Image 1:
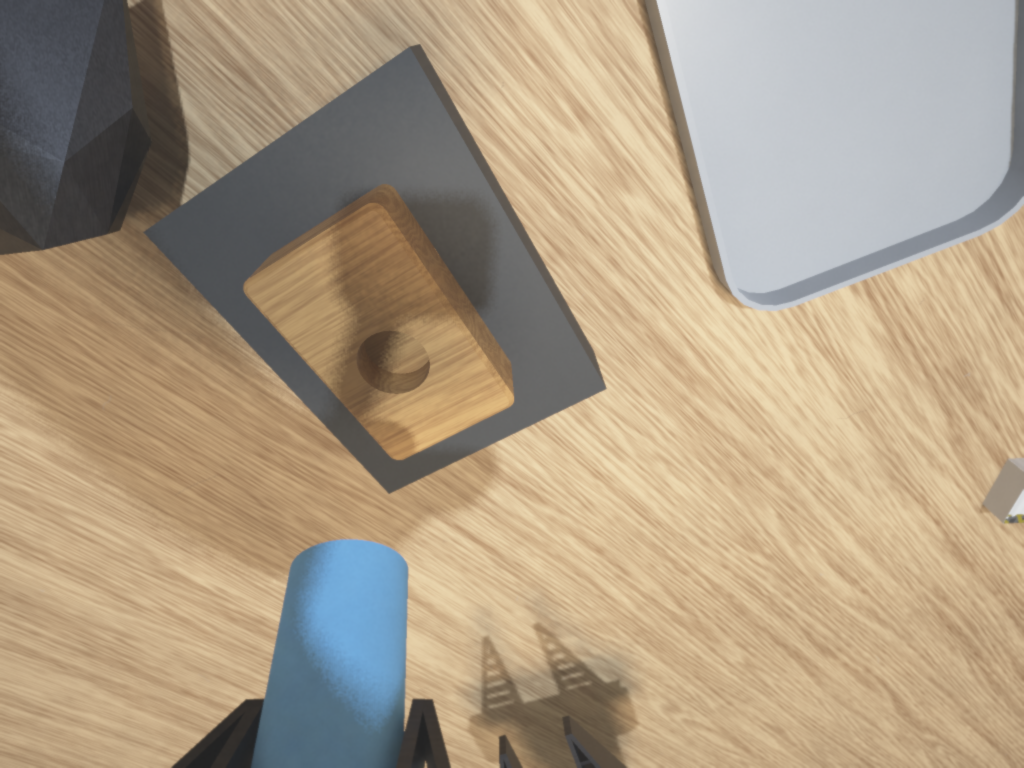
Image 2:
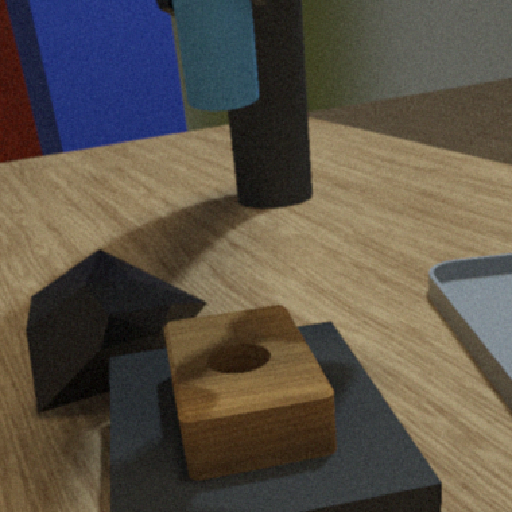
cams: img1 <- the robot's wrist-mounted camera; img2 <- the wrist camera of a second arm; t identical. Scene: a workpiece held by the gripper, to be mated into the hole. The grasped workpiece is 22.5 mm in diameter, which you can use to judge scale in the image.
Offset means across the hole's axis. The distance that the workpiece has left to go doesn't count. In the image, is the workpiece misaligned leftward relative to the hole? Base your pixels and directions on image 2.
No
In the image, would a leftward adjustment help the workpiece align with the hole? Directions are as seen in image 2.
Yes
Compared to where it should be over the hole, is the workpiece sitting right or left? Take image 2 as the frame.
right
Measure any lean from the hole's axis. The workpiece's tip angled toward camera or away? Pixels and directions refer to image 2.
away
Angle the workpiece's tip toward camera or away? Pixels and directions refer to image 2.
toward
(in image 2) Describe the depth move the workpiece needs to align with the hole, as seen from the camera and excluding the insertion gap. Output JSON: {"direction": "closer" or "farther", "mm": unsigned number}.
{"direction": "closer", "mm": 2.2}
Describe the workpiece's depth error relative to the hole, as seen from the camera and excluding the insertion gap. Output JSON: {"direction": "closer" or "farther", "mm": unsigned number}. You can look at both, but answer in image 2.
{"direction": "farther", "mm": 2.2}
